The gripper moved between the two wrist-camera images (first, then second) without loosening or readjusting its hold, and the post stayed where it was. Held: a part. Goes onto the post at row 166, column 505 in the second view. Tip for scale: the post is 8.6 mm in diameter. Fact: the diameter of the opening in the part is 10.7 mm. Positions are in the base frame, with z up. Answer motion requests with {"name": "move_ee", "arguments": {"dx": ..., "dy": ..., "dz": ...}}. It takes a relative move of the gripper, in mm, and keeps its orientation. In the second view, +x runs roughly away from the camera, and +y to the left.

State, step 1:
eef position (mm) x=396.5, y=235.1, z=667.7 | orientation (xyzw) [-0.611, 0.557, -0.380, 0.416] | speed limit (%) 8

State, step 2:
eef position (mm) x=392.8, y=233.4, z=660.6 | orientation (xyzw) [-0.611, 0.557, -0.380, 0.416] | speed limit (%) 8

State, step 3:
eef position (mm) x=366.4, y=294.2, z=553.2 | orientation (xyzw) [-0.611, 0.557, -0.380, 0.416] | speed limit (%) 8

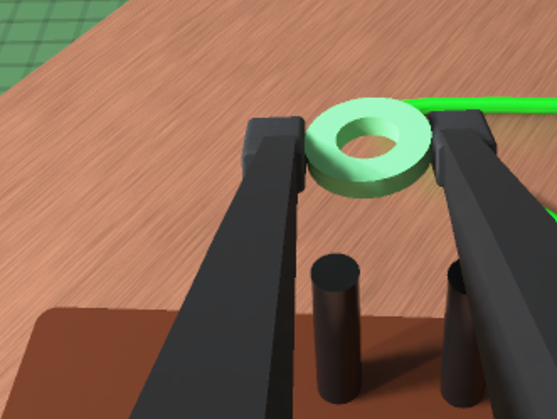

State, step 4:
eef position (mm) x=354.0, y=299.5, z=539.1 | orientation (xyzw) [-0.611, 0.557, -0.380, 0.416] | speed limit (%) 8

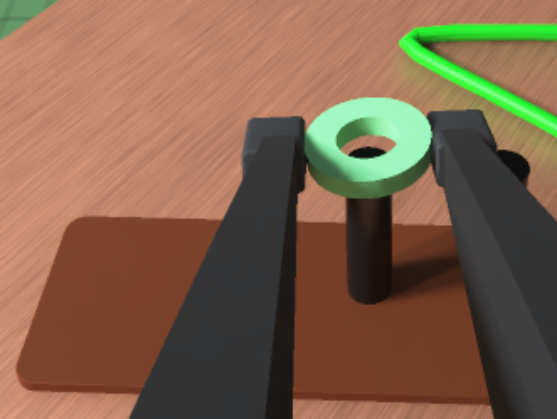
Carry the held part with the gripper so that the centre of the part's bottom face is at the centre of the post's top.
{"name": "move_ee", "arguments": {"dx": 2.9, "dy": -23.2, "dz": -4.6}}
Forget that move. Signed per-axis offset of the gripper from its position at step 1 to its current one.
x=-42.5, y=64.4, z=-128.6
